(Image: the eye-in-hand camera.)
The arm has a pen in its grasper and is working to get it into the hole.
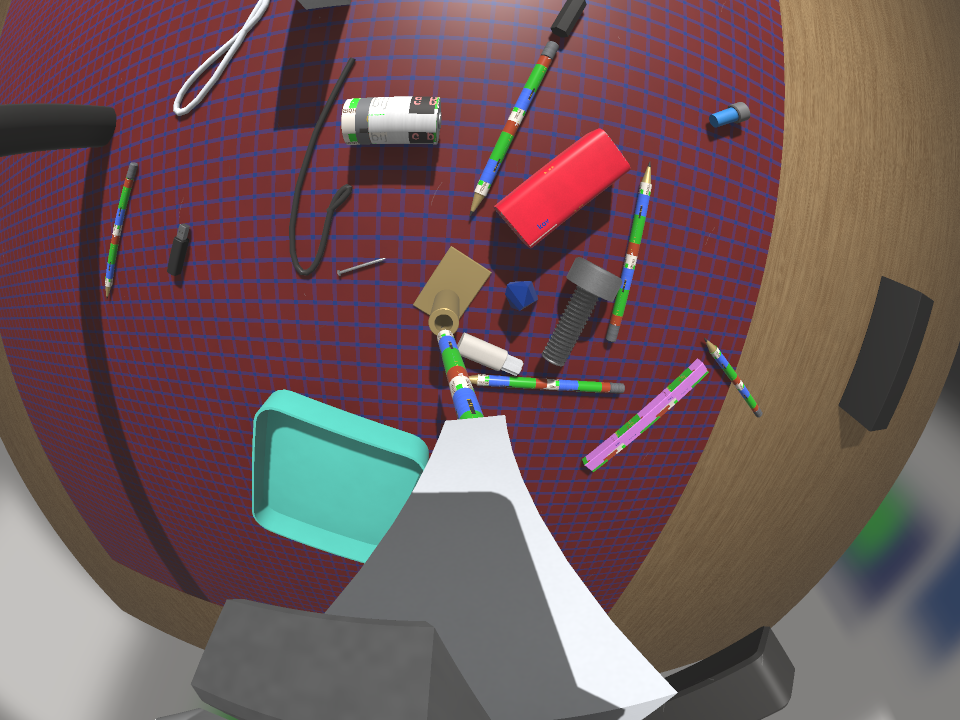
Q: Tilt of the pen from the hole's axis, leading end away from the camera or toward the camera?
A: away
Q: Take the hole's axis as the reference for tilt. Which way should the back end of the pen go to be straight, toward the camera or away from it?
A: Away from the camera, by 2°.
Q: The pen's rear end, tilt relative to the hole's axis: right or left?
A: right
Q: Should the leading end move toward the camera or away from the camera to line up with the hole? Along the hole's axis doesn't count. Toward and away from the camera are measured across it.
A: away
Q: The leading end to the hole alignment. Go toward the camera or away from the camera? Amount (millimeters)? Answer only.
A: away, 2 mm
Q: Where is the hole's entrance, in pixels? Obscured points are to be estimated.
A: [443, 323]
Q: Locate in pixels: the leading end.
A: [442, 327]
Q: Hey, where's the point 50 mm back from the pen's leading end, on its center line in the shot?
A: [452, 361]
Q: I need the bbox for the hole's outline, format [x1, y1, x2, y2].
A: [434, 314, 452, 331]
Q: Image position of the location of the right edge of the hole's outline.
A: [452, 324]
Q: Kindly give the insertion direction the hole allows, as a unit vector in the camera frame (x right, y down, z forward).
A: [-0.04, -0.42, 0.91]
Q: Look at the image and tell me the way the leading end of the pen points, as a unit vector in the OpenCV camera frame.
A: [-0.19, -0.40, 0.90]
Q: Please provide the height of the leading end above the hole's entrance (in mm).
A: 12 mm
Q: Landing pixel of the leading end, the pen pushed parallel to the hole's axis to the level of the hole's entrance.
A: [443, 320]
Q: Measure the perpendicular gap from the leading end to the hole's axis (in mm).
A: 2 mm
